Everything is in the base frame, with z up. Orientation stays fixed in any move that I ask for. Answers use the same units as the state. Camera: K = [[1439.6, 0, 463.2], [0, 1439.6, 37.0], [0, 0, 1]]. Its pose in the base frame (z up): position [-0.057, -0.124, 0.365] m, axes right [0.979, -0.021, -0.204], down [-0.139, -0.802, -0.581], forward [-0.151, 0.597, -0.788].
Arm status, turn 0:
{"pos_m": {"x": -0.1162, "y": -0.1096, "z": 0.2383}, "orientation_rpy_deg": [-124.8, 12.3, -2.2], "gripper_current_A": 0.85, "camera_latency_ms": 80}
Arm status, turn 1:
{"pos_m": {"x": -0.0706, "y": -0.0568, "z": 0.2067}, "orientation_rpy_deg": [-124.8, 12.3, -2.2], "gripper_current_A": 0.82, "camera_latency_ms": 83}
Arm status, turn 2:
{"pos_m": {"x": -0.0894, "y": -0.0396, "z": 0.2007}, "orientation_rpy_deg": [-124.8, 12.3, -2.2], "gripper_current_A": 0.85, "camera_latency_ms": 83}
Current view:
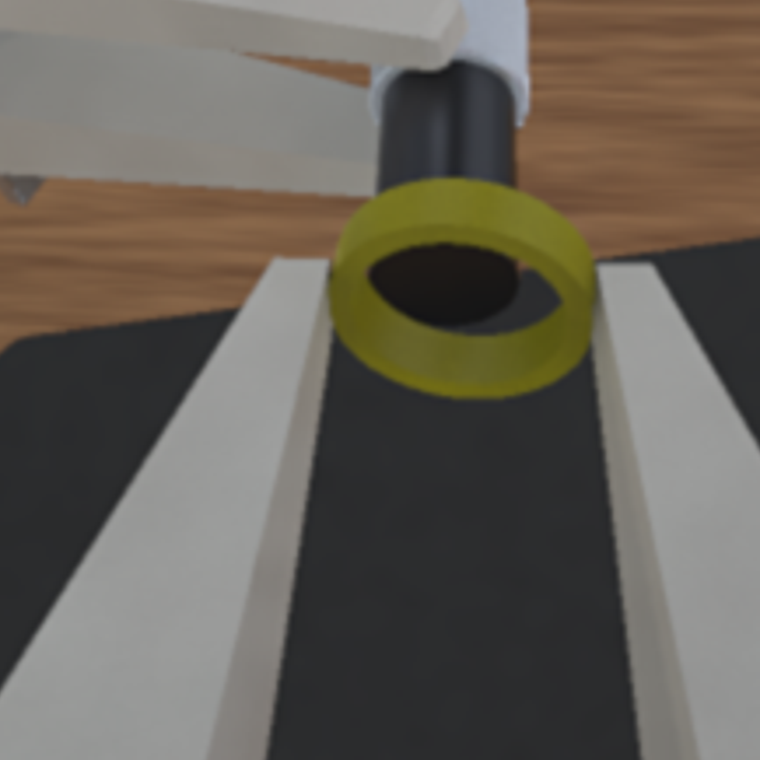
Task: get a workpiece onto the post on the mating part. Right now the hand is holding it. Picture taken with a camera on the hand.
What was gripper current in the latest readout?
0.85 A
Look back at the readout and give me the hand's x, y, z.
{"x": -0.0894, "y": -0.0396, "z": 0.2007}
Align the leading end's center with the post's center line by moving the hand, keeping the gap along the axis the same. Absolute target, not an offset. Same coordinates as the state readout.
{"x": -0.0958, "y": -0.0421, "z": 0.1864}
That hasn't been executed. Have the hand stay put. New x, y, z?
{"x": -0.0894, "y": -0.0396, "z": 0.2007}
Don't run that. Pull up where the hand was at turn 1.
{"x": -0.0706, "y": -0.0568, "z": 0.2067}
